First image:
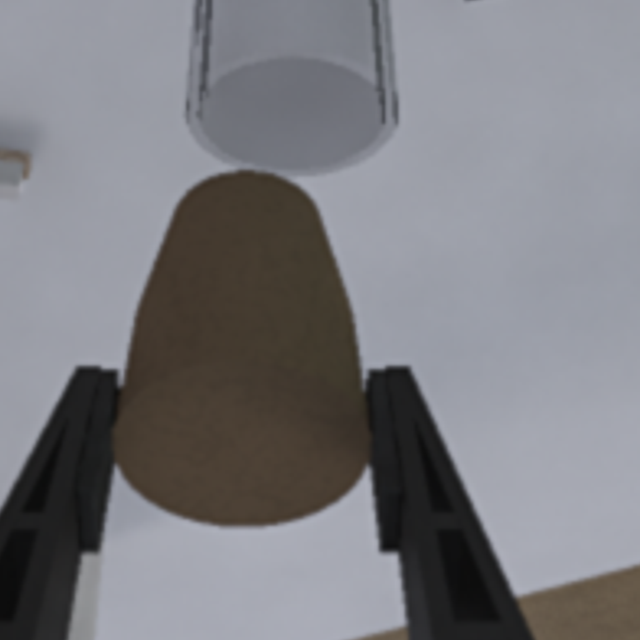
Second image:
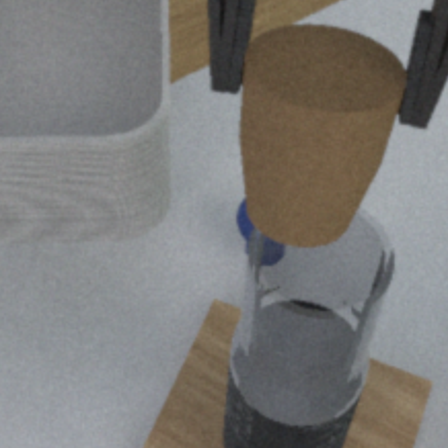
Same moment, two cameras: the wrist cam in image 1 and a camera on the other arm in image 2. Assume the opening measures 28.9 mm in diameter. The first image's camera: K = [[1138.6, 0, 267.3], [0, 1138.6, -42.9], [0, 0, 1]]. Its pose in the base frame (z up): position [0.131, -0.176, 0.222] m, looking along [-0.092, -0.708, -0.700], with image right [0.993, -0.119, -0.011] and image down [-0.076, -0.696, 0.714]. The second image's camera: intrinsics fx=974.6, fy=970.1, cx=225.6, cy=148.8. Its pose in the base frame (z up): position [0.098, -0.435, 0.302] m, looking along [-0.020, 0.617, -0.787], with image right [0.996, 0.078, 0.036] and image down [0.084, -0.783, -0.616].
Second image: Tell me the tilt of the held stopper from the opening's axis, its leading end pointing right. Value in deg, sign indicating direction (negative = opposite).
0
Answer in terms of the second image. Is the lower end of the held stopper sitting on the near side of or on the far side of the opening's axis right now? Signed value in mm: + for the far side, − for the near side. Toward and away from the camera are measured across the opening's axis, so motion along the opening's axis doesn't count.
-2
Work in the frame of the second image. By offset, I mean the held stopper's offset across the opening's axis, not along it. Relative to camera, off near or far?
Near
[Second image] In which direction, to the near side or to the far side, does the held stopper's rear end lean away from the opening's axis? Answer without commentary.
far side
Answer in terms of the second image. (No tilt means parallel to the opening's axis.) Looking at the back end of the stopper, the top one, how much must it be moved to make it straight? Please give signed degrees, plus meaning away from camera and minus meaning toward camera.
-15°
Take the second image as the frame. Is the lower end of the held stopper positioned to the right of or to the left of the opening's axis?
left
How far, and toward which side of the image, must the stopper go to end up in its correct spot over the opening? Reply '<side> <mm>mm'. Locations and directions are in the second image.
right 7mm
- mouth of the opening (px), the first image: (292, 117)
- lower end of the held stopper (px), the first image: (246, 227)
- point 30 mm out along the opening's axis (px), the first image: (293, 297)
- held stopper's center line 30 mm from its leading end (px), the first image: (243, 404)
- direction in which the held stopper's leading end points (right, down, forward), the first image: [0.00, -0.51, 0.86]
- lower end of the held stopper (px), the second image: (298, 211)
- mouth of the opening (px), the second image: (321, 253)
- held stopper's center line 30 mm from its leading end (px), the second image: (320, 93)
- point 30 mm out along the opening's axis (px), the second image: (338, 174)
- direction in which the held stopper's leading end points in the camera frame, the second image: [-0.10, 0.79, 0.61]
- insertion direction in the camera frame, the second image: [-0.04, 0.62, 0.79]
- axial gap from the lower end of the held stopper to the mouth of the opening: 18 mm
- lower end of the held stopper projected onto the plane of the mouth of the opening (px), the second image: (290, 257)
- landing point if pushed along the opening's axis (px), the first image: (249, 125)
